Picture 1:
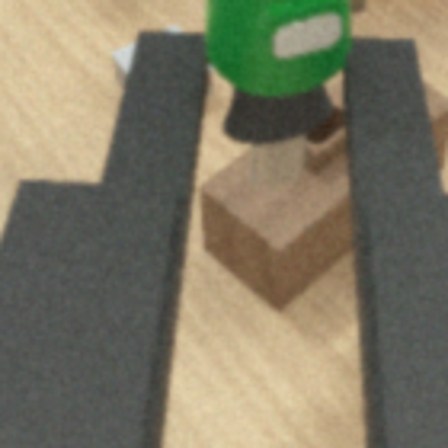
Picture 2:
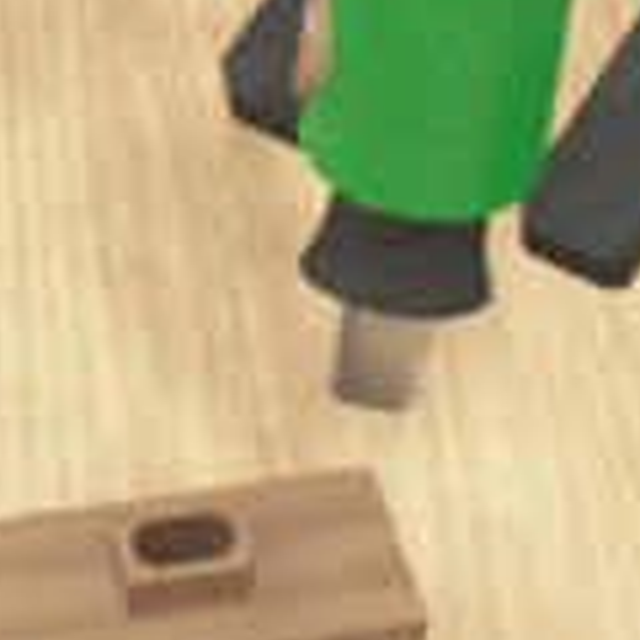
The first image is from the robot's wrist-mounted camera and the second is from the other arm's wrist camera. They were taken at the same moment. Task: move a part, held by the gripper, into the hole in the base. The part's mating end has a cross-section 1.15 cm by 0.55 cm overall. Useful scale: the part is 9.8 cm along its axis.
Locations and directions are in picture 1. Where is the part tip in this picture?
(277, 176)
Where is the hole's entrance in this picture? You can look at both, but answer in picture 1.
(325, 124)
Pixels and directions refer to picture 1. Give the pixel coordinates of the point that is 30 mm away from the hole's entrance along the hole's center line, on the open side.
(330, 30)
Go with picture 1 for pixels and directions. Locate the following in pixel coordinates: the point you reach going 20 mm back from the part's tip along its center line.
(277, 114)
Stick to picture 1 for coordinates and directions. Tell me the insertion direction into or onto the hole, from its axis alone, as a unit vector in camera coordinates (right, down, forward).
[-0.01, 0.71, 0.70]
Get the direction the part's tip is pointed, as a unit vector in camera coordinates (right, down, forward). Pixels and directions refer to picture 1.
[-0.01, 0.70, 0.72]
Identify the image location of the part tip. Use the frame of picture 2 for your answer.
(371, 393)
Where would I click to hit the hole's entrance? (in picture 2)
(184, 540)
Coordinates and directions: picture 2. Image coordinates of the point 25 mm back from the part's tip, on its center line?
(402, 242)
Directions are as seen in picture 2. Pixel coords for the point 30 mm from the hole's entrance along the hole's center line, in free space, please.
(199, 372)
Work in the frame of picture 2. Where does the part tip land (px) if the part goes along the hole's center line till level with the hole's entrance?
(360, 454)
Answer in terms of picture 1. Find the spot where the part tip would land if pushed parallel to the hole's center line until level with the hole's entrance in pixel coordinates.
(276, 209)
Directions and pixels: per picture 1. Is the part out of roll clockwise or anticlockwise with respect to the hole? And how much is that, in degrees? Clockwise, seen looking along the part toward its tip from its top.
25° clockwise
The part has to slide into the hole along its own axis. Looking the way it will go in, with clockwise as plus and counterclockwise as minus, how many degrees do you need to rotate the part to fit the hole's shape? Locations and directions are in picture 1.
-25°
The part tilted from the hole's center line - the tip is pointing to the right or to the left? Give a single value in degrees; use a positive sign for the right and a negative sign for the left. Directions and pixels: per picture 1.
0
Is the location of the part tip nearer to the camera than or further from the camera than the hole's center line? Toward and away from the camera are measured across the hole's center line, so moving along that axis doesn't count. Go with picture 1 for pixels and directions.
Nearer
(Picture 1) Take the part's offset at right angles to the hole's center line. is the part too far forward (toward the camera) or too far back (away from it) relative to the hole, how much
too far forward, 24.2 mm
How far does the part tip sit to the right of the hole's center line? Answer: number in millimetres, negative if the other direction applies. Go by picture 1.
-9.8
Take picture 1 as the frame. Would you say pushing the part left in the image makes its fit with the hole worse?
Yes
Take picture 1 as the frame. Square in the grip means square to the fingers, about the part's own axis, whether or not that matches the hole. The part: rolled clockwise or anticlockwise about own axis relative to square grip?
Anticlockwise
